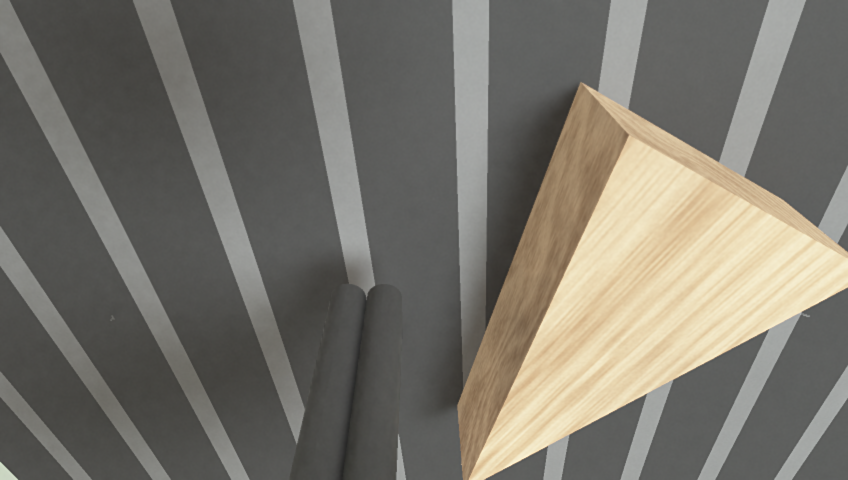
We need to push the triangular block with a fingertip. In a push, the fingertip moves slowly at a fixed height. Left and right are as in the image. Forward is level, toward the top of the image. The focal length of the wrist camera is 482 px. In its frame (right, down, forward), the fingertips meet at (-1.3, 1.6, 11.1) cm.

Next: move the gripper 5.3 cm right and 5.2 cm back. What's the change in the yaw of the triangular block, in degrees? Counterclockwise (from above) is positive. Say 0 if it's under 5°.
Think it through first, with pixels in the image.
The push goes from (368, 310) to (560, 442).
In the image, it goes mostly right.
The center of mass is at (608, 292). Projected to the push's height, it's at (614, 305).
The push's line passes below the center of mass.
Pushing right, below the center of mass, turns it counterclockwise.
Answer: 30
